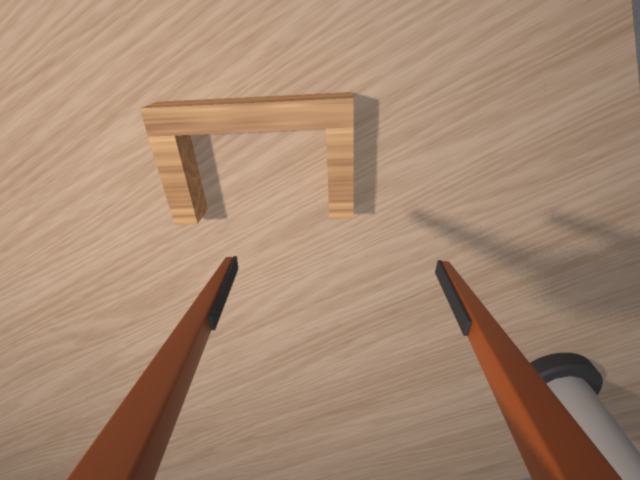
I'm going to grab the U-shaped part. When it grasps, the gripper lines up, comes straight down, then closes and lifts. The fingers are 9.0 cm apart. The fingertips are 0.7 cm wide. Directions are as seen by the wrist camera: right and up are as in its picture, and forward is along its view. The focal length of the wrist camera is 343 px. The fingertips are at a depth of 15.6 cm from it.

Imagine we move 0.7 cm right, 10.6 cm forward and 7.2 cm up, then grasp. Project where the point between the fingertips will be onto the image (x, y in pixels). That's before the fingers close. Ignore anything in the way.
[338, 159]

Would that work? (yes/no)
yes
